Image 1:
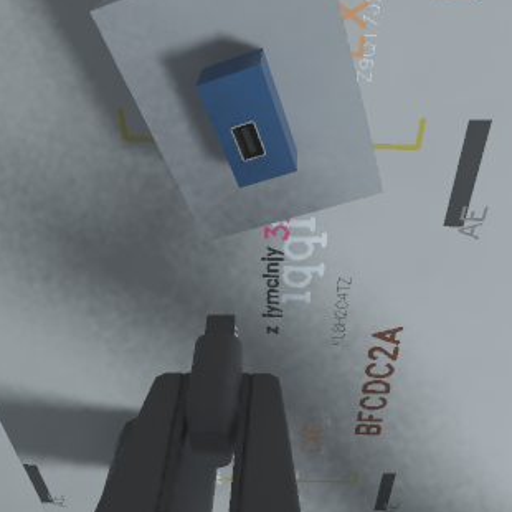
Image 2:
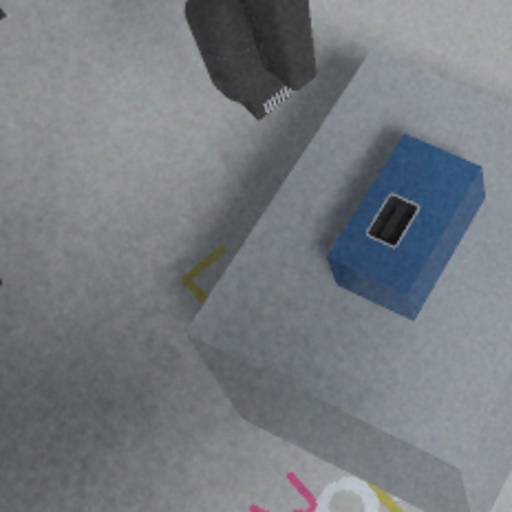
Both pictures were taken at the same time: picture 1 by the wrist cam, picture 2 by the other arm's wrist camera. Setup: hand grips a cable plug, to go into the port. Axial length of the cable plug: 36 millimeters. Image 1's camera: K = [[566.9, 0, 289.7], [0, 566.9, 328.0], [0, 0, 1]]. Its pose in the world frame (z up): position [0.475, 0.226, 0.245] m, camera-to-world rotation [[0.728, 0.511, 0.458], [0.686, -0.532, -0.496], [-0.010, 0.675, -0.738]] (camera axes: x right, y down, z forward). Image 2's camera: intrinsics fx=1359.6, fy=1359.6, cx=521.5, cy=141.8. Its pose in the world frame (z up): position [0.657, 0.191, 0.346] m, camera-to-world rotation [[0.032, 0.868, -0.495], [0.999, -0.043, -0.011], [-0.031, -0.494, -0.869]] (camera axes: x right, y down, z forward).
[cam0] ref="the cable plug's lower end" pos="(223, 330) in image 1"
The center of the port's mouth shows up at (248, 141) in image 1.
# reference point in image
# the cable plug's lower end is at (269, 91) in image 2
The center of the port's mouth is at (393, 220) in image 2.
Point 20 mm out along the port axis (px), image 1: (244, 170)
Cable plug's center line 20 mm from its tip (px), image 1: (216, 391)
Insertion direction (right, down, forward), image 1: [0.01, -0.68, 0.74]
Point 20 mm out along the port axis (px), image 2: (382, 179)
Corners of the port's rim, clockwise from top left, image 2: (391, 194), (418, 206), (394, 246), (366, 233)
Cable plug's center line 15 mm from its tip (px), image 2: (254, 46)
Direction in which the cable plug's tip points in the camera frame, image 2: [0.01, 0.48, 0.88]
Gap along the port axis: 72.1 mm
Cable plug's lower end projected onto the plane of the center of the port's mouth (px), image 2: (331, 260)
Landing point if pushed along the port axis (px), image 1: (243, 187)
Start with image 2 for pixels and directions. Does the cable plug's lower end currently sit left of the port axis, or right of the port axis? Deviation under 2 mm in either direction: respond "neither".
Left
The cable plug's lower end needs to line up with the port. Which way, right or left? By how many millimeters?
15.8 mm right
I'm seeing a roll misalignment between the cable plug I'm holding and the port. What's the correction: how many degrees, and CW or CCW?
18° CCW
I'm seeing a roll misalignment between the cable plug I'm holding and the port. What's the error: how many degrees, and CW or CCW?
18° CW
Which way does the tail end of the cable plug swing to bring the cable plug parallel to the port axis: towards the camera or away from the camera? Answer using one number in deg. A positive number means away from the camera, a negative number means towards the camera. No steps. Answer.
1
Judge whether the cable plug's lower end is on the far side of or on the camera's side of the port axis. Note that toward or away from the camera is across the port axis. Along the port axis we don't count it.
Camera's side
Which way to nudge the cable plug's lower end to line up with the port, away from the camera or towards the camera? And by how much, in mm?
5.1 mm away
